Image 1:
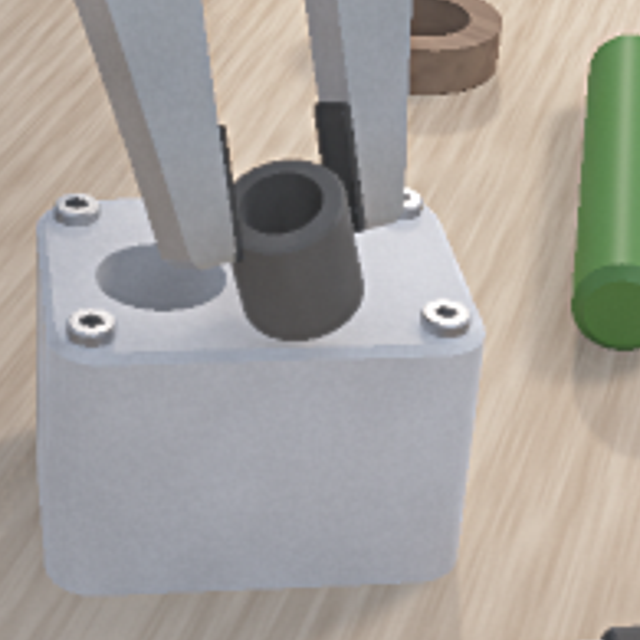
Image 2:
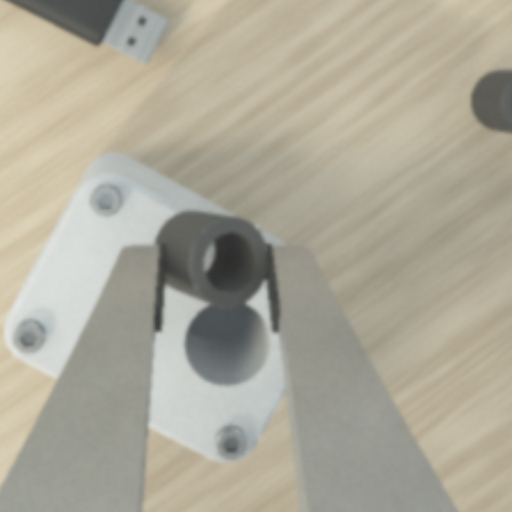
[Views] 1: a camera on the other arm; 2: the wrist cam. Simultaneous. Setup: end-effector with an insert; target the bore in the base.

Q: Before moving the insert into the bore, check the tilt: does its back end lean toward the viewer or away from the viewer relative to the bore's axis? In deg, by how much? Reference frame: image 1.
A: 18° toward
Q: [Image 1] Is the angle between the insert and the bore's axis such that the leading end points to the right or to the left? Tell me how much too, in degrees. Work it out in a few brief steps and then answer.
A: Leading end at (302, 293)
10 mm back along its center line: (290, 239)
If it were straight, that would be at (308, 223)
The difference has a component of 17.8 px to the left
At about 8.22 px/mm, that's 17.8 / 8.22 = 2.2 mm
Its back end leans asin(2.2 / 10) = 13° that way, so its leading end points to the right
Answer: 13° right
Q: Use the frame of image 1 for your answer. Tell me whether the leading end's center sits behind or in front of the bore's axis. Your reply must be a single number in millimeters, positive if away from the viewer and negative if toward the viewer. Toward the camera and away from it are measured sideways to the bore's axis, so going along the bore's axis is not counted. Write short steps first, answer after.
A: Image 1: leading end at (302, 293), bore at (161, 276)
Image 2: leading end at (190, 251), bore at (227, 343)
Let g be the gap along the axis, d the offset away from image 1's camera, and s the offset to the right in image 1
s ≈ 18.1 mm
In image 1 it looks -1.5 mm out along the axis: 0.86 g + 0.51 d - 0.02 s = -1.5
In image 2 it looks -1.1 mm across the axis (right is positive): -0.84 d - 0.55 s = -1.1
Solving: g = 4.9 mm, d = -10.5 mm
Answer: -10.5
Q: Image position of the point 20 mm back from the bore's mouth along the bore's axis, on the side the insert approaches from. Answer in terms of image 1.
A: (166, 139)
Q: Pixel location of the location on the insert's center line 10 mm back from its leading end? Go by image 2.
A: (214, 257)
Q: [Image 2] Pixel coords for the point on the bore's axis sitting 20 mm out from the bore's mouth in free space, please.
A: (241, 384)
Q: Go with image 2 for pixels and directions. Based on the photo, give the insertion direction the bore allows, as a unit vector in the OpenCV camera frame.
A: [-0.07, -0.01, 1.00]
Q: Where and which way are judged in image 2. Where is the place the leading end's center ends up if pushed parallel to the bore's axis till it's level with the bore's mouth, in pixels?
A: (188, 245)
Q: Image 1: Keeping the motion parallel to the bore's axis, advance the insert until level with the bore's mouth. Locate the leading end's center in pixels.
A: (300, 328)
